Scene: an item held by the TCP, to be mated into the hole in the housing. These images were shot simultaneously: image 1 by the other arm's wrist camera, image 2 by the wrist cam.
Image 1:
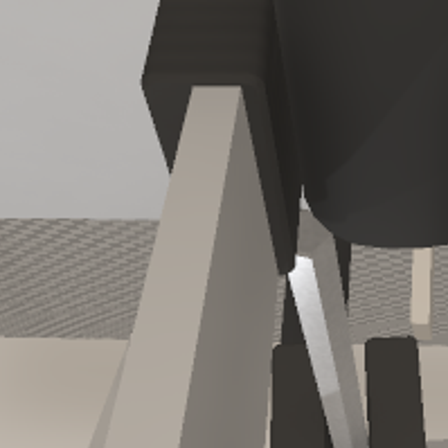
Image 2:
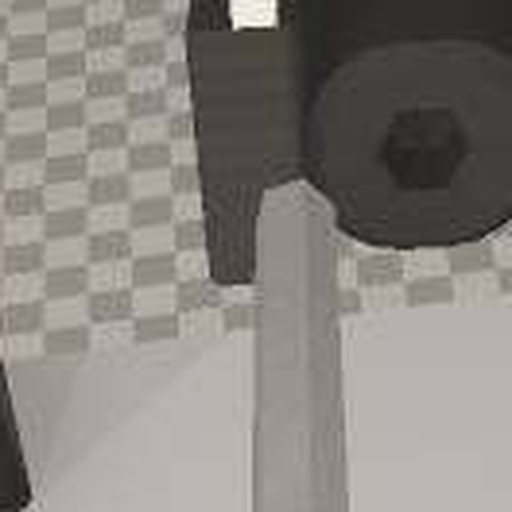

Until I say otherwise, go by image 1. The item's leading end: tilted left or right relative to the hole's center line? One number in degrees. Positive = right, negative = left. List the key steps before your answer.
Leading end at (304, 231)
50 mm back along its center line: (342, 406)
If it were straight, that would be at (333, 406)
The difference has a component of 9.3 px right
At about 7.09 px/mm, that's 9.3 / 7.09 = 1.3 mm
Its rear end leans asin(1.3 / 50) = 1° that way, so its leading end points left
Answer: -1
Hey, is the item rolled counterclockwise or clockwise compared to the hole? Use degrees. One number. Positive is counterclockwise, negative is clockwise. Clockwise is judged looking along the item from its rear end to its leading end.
14
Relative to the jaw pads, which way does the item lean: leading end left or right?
Left
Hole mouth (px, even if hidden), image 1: (401, 181)
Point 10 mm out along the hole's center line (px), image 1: (401, 234)
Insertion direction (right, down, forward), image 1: [0.00, -0.61, -0.79]
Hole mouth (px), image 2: (424, 156)
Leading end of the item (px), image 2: (294, 215)
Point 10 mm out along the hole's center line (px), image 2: (428, 224)
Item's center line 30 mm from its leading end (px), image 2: (298, 461)
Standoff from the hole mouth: 8.5 mm
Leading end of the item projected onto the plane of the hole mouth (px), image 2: (296, 158)
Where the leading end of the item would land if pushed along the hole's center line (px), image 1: (297, 185)
